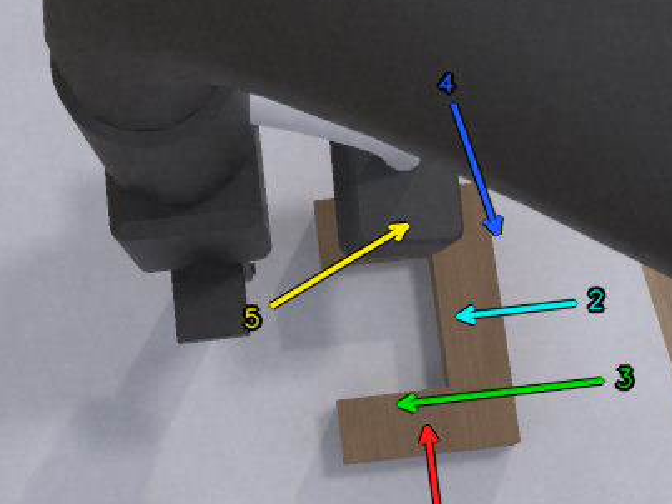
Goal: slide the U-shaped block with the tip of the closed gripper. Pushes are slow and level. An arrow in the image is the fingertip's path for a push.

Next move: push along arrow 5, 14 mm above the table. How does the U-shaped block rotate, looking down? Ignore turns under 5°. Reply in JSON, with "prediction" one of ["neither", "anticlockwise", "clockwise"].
{"prediction": "clockwise"}
